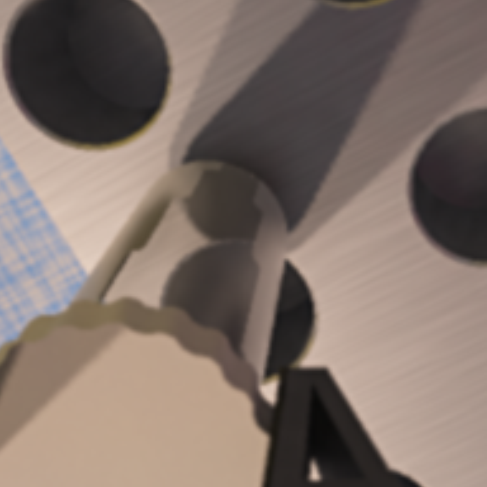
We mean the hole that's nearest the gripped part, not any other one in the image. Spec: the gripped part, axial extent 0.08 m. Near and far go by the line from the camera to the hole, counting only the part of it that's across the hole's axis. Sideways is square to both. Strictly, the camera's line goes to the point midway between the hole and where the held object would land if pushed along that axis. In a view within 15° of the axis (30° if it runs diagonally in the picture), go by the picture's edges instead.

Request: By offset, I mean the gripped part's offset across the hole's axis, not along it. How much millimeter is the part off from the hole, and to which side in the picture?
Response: 10.2 mm to the left
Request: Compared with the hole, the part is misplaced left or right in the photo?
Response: Left
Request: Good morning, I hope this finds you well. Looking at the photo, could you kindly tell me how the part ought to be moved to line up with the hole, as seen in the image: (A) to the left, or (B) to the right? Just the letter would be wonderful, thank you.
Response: B
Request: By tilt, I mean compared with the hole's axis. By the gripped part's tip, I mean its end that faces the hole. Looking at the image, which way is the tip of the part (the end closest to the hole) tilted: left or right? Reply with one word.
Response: left
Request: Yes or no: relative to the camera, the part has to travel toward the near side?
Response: No
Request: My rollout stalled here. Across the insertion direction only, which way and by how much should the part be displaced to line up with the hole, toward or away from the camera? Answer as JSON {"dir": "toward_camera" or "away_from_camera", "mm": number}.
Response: {"dir": "away_from_camera", "mm": 13.6}
